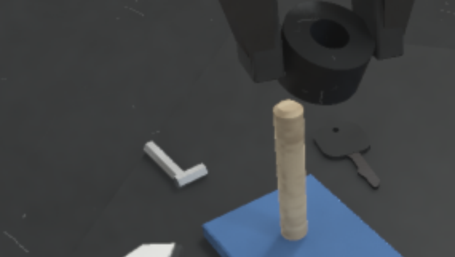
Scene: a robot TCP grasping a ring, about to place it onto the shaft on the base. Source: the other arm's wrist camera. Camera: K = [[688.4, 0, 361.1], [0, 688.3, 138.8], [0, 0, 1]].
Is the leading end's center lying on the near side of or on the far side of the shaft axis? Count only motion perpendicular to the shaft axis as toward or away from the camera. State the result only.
Near side
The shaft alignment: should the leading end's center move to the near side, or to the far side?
Far side
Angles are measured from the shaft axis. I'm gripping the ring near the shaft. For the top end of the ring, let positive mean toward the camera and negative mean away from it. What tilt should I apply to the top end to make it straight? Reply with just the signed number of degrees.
-16
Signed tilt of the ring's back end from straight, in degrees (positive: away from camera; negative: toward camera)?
-16°
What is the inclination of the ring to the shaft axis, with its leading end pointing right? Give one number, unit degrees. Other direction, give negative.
-14
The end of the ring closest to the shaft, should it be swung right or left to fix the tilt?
It should be swung right.
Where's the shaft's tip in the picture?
(288, 105)
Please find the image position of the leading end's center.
(316, 71)
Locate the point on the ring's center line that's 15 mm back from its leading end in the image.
(328, 36)
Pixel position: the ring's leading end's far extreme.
(317, 39)
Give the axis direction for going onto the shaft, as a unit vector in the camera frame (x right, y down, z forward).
[-0.02, 0.80, 0.60]
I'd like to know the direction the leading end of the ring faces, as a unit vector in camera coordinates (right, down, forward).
[-0.29, 0.59, 0.75]
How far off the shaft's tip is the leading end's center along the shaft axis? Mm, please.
35.1 mm
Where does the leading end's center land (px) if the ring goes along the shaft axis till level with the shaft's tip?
(317, 159)
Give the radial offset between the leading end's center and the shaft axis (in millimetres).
34.5 mm
